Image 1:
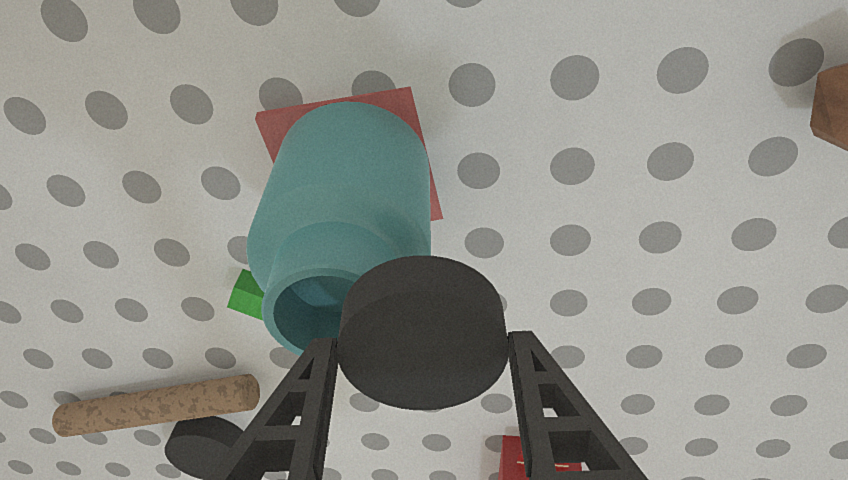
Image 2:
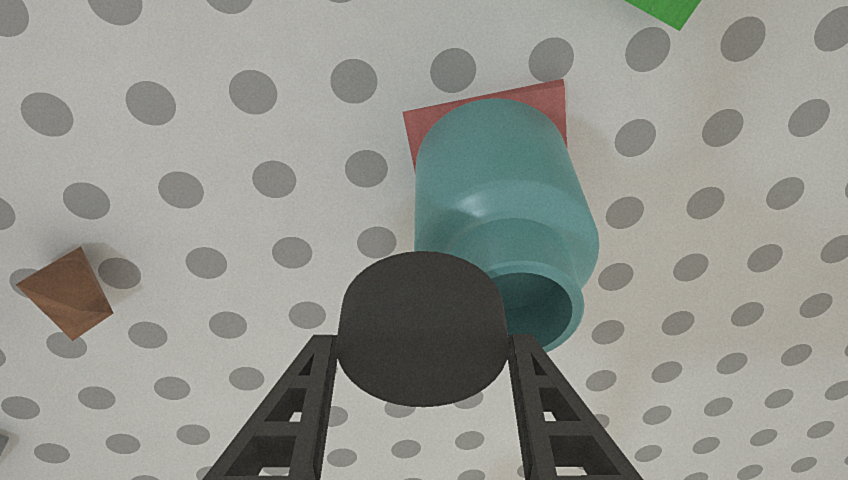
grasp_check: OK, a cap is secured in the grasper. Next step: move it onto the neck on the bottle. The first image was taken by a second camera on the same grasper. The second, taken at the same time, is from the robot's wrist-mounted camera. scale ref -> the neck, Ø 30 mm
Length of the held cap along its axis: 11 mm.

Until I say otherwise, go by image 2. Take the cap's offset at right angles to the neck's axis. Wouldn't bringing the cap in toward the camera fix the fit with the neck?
No

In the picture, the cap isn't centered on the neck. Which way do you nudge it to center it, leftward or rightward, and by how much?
Rightward, 20.4 mm

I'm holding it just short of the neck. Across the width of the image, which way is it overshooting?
To the left.
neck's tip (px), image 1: [329, 318]
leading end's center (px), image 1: [422, 317]
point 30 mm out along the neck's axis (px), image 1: [310, 433]
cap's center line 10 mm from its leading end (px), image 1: [422, 351]
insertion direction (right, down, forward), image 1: [0.00, -0.60, 0.80]
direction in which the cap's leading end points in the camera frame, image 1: [0.00, -0.60, 0.80]
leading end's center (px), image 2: [422, 313]
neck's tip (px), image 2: [516, 315]
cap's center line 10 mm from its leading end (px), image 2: [422, 347]
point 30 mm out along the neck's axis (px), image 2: [535, 430]
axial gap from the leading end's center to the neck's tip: 0.2 mm
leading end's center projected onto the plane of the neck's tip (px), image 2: [422, 313]
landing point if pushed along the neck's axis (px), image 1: [422, 317]
